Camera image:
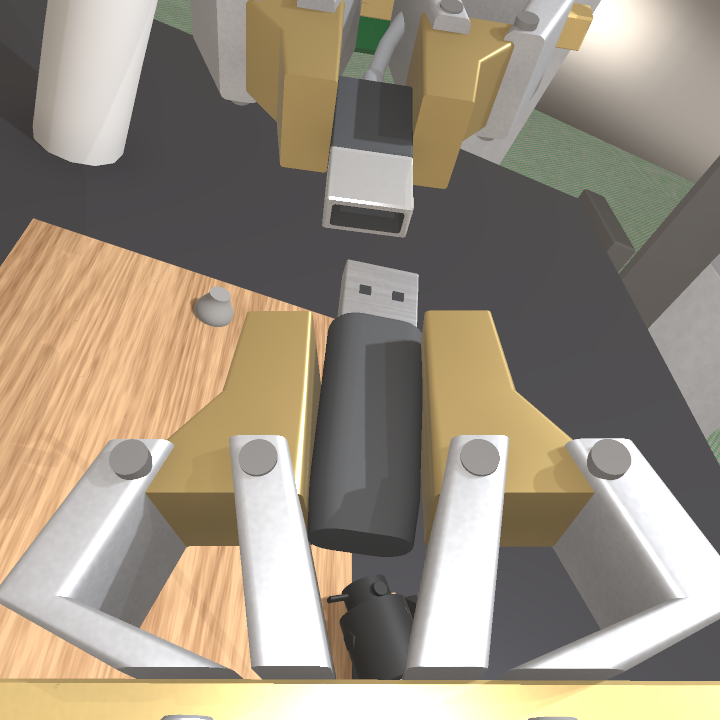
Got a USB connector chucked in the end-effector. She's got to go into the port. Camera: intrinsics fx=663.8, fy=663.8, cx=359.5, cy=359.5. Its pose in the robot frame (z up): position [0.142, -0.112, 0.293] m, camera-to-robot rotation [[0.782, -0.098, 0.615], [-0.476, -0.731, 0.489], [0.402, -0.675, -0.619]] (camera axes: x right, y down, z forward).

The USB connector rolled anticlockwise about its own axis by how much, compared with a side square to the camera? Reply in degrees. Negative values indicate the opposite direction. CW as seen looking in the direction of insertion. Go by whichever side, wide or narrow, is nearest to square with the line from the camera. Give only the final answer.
-11
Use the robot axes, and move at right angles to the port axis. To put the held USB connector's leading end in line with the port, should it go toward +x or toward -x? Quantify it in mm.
-x, 2.2 mm
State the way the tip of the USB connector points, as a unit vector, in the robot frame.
[0.47, 0.84, 0.26]
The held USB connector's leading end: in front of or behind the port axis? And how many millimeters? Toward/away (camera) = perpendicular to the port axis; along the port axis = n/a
Behind, 0.4 mm
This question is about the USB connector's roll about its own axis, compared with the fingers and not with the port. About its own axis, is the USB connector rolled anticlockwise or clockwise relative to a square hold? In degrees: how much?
Clockwise, 13°
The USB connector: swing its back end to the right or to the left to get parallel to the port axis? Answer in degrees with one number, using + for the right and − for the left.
2
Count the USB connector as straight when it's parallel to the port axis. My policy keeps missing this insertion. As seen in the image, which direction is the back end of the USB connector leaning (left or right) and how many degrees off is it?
Left, 2 degrees
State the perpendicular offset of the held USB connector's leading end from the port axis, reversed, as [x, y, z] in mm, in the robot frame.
[-2.2, 1.3, -0.7]
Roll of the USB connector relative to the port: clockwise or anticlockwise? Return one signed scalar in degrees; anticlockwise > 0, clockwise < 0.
-5
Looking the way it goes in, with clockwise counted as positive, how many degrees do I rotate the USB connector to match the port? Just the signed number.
-5
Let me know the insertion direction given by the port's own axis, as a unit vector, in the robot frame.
[0.45, 0.86, 0.25]
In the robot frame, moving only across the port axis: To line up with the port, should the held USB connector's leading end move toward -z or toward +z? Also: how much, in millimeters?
-z, 0.7 mm
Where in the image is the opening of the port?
(366, 219)
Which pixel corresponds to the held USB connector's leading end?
(380, 274)
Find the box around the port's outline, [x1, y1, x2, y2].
[329, 203, 405, 233]
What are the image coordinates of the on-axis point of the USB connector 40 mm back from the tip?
(362, 506)
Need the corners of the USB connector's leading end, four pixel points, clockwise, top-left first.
(347, 258), (419, 273), (411, 289), (341, 275)
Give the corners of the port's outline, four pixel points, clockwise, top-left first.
(332, 203), (405, 213), (399, 233), (329, 224)
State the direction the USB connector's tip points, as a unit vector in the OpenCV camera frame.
[0.07, -0.84, 0.54]
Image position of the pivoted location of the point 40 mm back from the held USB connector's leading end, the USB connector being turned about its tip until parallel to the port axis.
(373, 507)
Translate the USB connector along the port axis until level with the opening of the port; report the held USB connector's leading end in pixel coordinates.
(381, 221)
